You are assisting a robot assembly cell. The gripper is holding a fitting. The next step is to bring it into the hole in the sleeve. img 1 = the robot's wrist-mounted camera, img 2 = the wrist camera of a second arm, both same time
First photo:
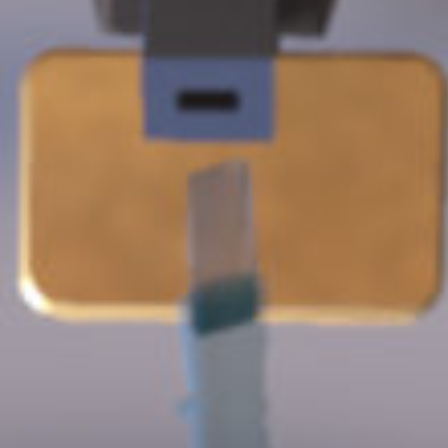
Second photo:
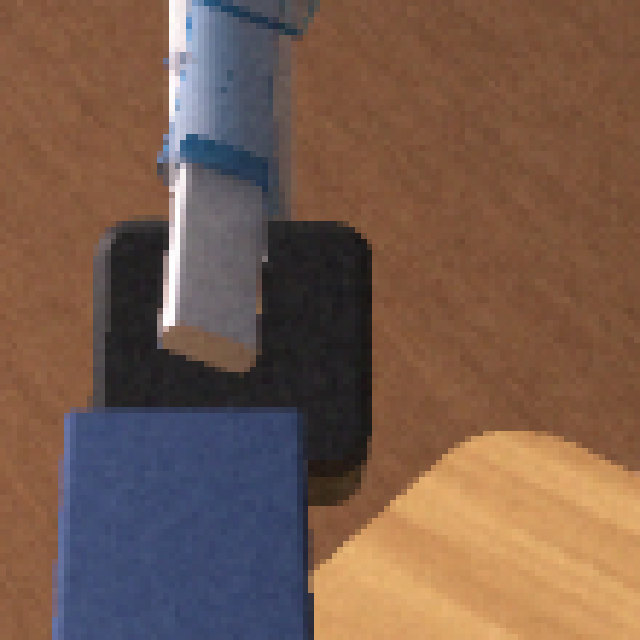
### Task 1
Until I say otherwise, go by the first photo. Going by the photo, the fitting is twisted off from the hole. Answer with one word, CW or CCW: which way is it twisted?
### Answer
CCW
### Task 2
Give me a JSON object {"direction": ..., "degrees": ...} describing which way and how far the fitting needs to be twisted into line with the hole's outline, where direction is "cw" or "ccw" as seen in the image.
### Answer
{"direction": "cw", "degrees": 21}
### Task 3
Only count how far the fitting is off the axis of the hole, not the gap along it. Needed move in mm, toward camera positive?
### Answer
-2 mm
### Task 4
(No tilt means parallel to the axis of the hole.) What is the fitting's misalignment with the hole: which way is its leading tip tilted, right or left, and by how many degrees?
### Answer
Left, 3 degrees
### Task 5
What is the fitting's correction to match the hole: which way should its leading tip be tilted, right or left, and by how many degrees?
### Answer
Right, 3 degrees
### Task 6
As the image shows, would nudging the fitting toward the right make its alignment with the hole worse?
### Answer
Yes
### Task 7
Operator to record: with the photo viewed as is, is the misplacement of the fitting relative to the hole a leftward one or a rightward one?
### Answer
Rightward
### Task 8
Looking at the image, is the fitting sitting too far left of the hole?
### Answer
No
